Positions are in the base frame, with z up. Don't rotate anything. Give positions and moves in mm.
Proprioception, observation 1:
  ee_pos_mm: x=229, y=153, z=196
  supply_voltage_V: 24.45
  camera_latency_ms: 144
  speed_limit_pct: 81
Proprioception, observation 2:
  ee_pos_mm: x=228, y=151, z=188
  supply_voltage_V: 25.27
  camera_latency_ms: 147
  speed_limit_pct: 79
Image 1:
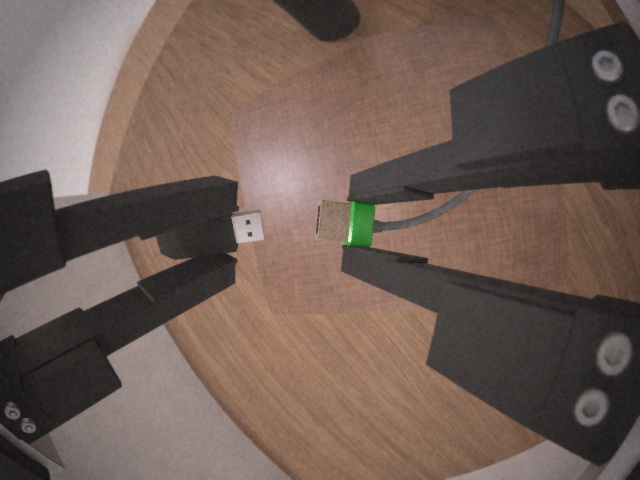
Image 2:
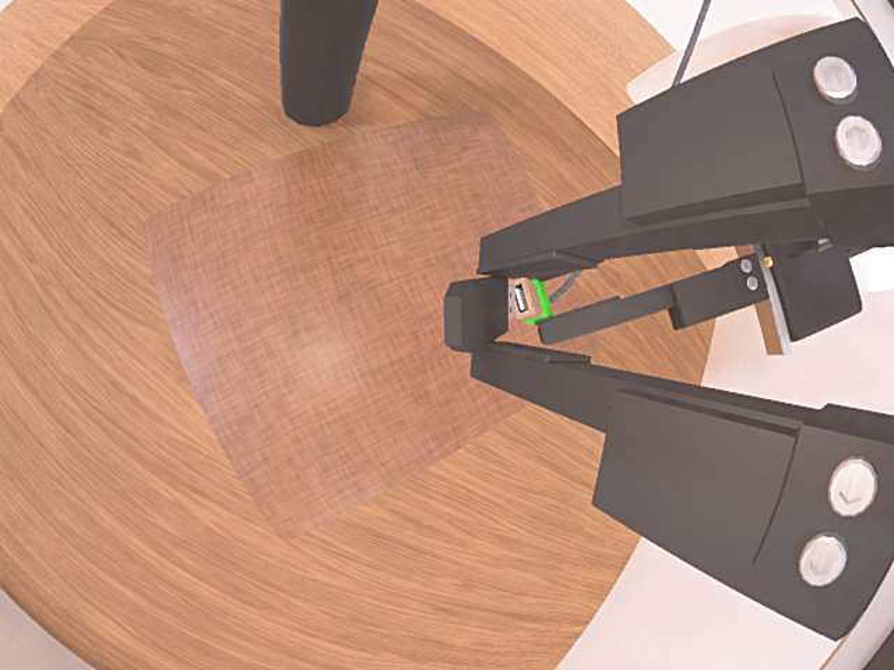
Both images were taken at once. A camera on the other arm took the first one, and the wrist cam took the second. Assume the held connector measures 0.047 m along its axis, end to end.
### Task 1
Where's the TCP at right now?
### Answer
x=228, y=151, z=188

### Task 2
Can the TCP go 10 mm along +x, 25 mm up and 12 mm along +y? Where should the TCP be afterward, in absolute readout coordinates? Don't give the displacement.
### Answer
x=238, y=163, z=213

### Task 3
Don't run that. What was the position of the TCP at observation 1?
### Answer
x=229, y=153, z=196
